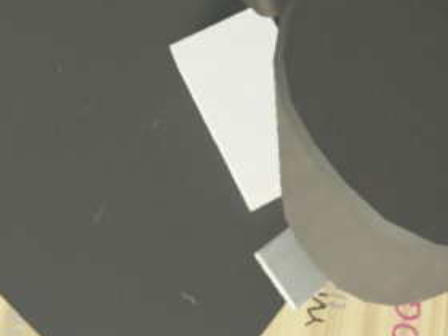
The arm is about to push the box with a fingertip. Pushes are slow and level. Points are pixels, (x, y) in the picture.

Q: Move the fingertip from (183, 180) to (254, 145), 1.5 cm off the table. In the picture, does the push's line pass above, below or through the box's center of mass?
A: Below it

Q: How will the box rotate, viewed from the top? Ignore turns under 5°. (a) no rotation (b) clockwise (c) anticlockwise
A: c
